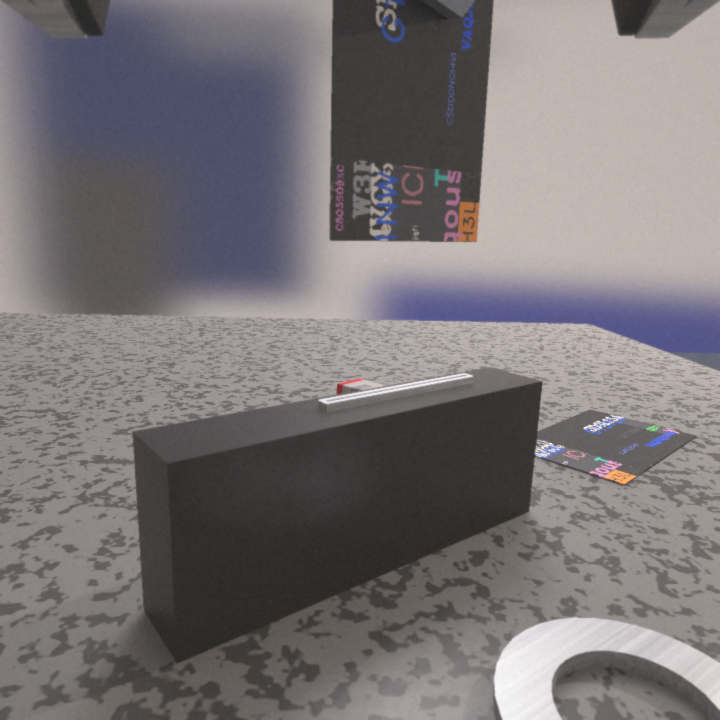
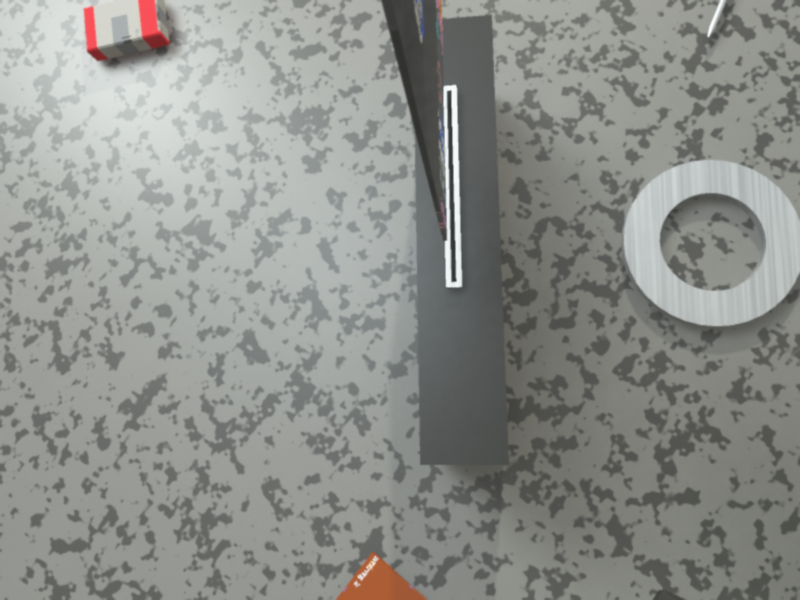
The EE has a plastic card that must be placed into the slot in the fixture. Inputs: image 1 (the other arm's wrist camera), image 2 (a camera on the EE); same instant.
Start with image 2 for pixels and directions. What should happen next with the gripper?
It's lined up and straight, so guide it straight in.
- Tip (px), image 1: (410, 241)
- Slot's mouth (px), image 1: (402, 386)
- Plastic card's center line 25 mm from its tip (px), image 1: (414, 146)
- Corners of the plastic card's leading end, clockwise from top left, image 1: (333, 240), (471, 242), (473, 242), (335, 240)
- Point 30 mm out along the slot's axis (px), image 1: (407, 284)
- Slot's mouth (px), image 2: (451, 183)
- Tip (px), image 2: (442, 115)
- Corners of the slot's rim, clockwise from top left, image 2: (446, 93), (451, 92), (456, 279), (450, 279)
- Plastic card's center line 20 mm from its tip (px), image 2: (435, 66)
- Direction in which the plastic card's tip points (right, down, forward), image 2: [0.13, 0.16, 0.98]
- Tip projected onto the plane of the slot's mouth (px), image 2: (452, 184)
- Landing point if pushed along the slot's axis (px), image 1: (403, 387)
